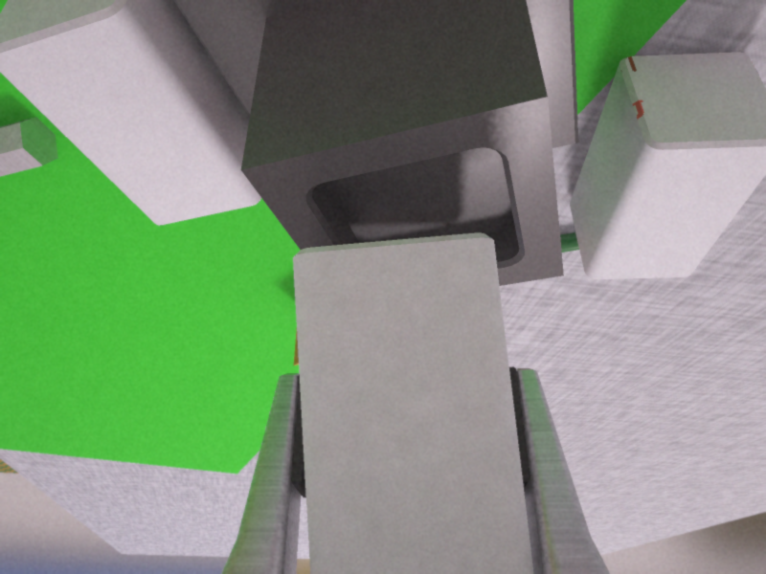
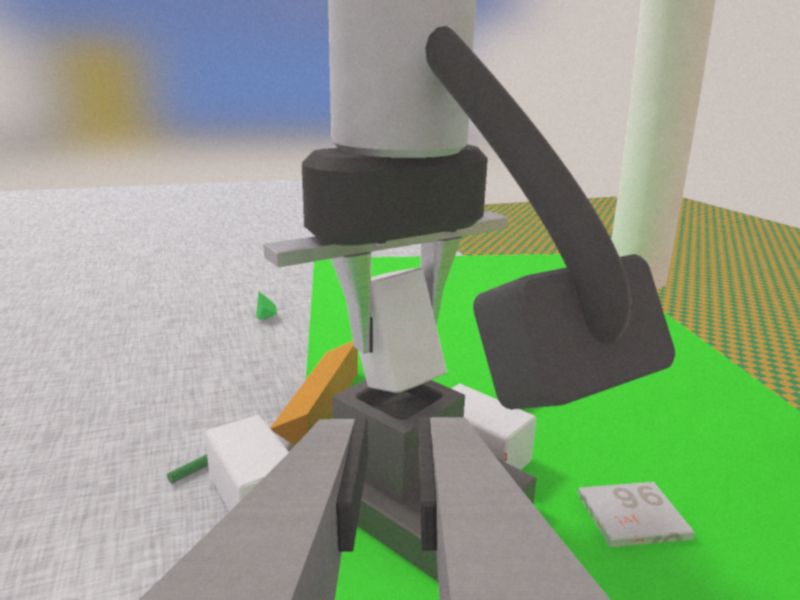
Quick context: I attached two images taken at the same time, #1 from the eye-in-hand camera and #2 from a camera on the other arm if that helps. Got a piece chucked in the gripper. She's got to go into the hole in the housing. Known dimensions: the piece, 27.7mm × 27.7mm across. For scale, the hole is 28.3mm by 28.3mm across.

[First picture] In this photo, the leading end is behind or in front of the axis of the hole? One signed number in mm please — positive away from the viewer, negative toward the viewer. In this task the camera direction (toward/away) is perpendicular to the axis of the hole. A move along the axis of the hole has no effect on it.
0.9
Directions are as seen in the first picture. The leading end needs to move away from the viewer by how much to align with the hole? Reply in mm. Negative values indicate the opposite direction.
-0.9
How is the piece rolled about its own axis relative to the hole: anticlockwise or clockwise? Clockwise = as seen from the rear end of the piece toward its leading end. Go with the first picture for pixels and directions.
Clockwise
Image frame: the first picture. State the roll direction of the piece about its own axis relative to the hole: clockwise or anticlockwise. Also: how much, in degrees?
Clockwise, 15°
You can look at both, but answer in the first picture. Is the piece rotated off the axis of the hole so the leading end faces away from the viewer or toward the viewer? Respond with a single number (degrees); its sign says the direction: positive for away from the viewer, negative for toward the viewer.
-21
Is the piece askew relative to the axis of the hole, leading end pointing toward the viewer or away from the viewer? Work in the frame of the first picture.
Toward
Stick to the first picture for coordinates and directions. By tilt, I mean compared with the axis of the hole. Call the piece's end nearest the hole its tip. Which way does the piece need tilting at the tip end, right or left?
Right
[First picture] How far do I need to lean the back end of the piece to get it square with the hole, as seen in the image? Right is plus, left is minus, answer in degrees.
-3°
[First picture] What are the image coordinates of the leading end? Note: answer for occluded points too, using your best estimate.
[393, 262]
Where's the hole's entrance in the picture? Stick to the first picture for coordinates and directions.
[422, 229]
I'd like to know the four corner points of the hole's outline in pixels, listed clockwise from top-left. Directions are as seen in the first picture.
[304, 191], [499, 147], [521, 262], [366, 288]
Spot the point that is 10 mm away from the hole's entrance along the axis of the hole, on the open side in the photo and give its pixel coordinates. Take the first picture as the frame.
[424, 282]
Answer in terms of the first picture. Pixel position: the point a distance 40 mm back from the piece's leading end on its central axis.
[416, 531]
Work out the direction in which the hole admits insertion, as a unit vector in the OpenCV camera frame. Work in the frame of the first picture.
[0.00, -0.85, 0.52]
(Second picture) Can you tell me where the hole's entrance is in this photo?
[399, 395]
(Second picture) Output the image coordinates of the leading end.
[407, 380]
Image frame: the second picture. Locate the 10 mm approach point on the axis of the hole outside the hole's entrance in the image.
[399, 375]
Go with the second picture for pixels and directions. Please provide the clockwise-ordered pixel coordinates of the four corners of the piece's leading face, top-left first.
[369, 387], [415, 370], [446, 373], [398, 393]
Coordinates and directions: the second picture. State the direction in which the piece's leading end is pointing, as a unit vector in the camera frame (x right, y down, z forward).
[0.23, 0.97, 0.09]
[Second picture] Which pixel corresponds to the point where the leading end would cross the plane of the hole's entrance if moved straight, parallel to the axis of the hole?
[407, 391]
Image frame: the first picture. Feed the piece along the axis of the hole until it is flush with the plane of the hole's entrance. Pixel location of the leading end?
[393, 234]
